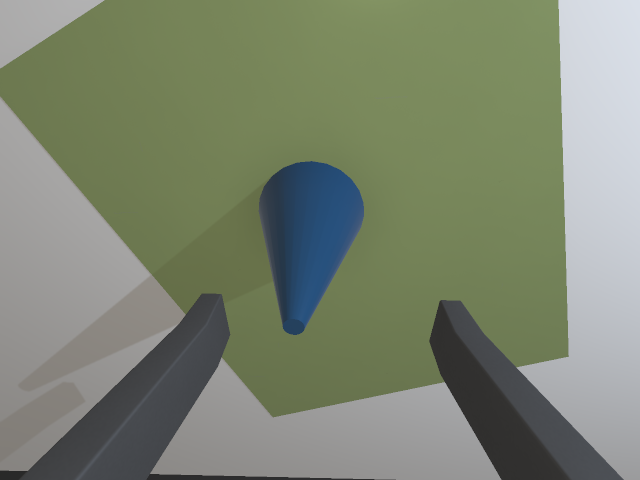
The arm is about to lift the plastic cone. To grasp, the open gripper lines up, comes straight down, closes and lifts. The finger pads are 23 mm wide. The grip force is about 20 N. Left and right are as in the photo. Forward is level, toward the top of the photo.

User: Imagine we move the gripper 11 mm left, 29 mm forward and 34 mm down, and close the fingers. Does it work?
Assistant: No.

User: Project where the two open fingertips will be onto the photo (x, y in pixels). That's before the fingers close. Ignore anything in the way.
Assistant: (215, 214) and (400, 218)

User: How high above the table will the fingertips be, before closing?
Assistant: 95 mm
